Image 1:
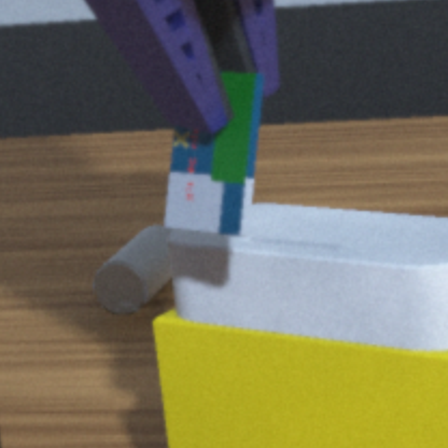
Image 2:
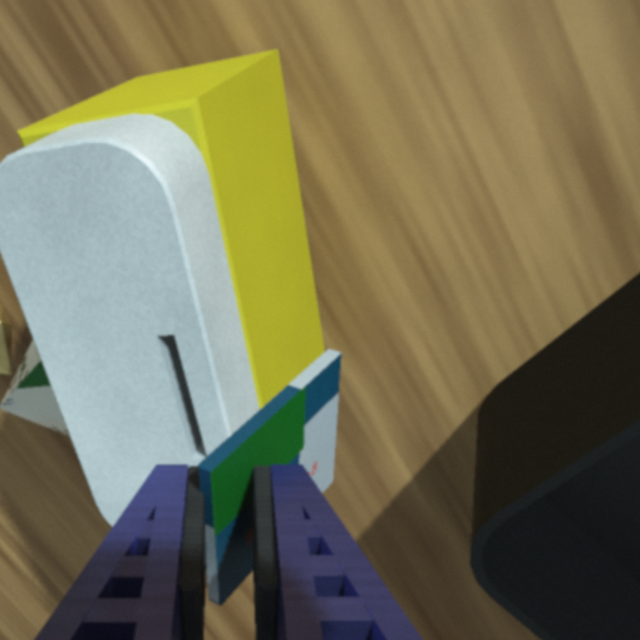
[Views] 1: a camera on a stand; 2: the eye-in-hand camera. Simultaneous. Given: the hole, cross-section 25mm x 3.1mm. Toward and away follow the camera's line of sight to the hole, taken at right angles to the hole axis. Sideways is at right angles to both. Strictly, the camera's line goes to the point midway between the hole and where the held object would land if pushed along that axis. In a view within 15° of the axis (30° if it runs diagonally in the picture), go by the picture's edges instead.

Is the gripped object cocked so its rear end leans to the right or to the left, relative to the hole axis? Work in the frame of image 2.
left
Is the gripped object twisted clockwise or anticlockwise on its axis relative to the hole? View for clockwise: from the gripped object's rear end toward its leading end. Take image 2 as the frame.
clockwise
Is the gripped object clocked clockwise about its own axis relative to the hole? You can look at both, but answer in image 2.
yes
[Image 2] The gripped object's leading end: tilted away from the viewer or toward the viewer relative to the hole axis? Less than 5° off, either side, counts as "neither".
toward
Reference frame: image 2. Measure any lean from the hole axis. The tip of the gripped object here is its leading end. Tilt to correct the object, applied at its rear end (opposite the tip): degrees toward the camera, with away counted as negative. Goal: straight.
10.5°
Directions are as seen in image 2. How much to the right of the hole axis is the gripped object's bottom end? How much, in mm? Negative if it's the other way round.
23.1
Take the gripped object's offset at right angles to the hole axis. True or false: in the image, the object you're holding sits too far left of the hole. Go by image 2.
False
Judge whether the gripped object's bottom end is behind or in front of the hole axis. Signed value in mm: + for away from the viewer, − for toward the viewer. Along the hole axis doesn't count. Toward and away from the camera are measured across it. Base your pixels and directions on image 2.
-17.5
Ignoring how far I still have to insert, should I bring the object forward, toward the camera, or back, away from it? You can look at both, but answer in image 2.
I should bring it back.
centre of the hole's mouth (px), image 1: (291, 243)
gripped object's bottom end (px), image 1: (205, 232)
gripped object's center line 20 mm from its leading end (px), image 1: (215, 132)
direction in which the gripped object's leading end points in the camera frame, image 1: [-0.10, 0.99, -0.06]
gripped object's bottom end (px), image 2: (331, 418)
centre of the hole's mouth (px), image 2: (183, 400)
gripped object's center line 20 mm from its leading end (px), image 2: (260, 489)
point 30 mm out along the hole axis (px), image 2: (117, 500)
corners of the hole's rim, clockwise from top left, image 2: (157, 336), (174, 334), (207, 458), (192, 458)
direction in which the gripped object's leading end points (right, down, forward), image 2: [0.55, -0.55, 0.63]
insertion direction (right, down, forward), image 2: [0.26, -0.58, 0.77]
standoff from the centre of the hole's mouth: 10.8 mm
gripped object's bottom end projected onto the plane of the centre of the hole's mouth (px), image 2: (343, 385)
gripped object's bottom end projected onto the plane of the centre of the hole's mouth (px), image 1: (211, 284)
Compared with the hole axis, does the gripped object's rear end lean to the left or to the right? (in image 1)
right
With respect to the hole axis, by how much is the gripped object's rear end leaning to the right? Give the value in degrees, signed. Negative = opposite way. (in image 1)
12.3
